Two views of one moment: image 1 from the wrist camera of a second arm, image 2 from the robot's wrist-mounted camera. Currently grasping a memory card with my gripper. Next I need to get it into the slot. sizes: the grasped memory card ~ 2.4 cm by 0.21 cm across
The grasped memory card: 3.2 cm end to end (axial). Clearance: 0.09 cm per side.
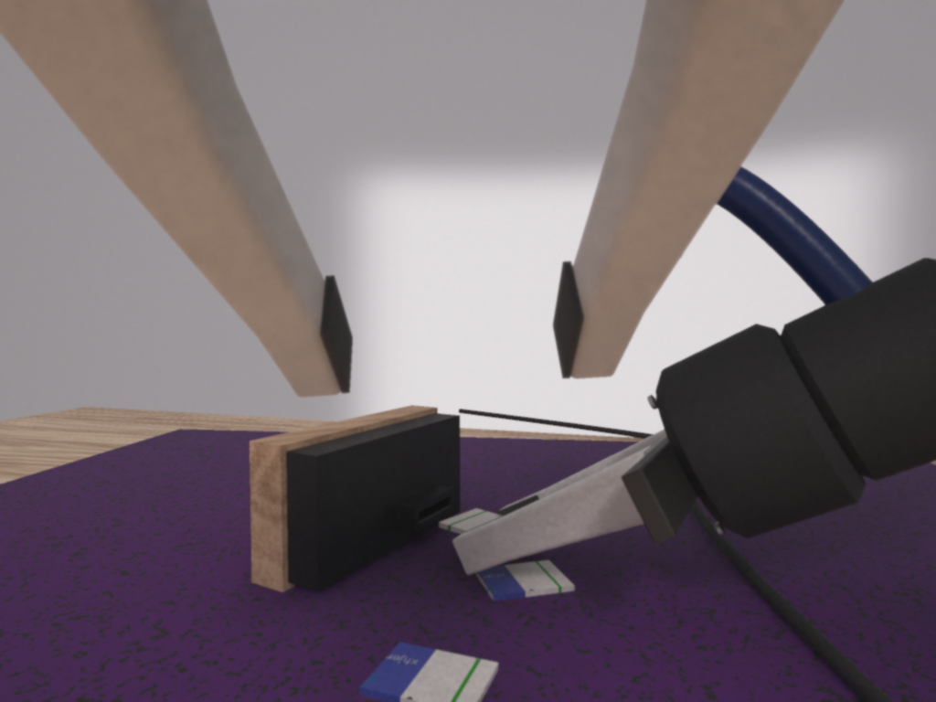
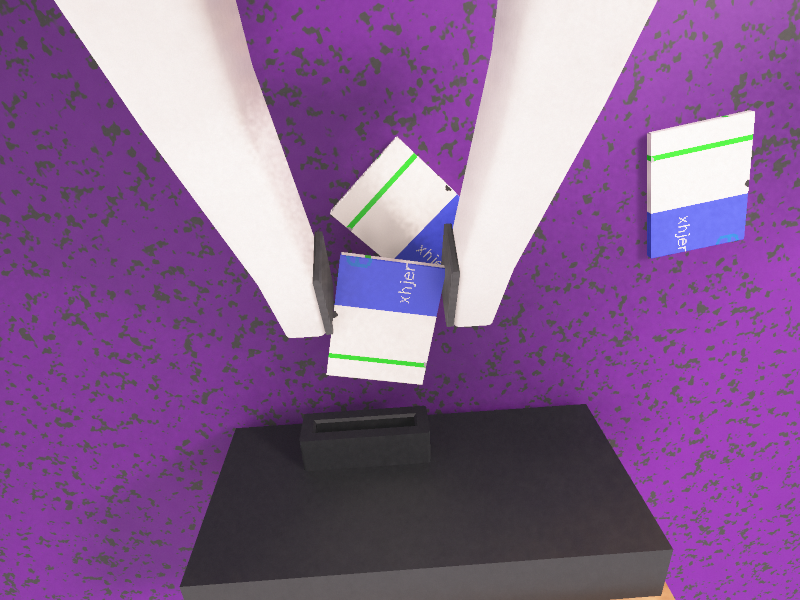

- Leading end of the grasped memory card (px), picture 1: (458, 517)
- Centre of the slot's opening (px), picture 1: (435, 509)
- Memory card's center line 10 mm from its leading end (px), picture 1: (475, 522)
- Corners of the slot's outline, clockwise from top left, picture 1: (419, 512), (450, 497), (450, 505), (419, 521)
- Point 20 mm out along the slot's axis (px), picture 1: (475, 516)
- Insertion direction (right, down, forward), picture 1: [-0.87, -0.03, 0.49]
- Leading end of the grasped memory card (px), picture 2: (374, 378)
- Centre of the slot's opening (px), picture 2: (365, 422)
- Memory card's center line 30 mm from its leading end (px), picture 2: (392, 268)
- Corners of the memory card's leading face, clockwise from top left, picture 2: (327, 370), (421, 380), (422, 385), (326, 375)
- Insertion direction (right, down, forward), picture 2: [0.05, 0.90, 0.44]
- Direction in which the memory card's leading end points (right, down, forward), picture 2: [-0.15, 0.89, 0.42]
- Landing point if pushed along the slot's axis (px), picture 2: (378, 420)
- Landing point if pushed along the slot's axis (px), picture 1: (431, 512)
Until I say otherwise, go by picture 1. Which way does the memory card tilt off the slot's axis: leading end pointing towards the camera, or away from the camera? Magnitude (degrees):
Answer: Away, 11 deg
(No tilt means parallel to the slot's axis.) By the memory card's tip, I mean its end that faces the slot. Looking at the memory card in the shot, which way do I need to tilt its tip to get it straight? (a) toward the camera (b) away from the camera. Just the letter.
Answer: a
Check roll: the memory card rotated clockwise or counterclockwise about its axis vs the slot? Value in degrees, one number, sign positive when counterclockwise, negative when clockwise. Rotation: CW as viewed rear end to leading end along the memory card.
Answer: 0
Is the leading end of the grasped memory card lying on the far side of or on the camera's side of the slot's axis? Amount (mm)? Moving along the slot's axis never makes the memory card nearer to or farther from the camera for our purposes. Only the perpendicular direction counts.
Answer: Camera's side, 3.1 mm
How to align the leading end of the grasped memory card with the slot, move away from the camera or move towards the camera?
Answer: Away
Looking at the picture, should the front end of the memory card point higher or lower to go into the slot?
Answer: lower
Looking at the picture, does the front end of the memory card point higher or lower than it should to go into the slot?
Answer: higher
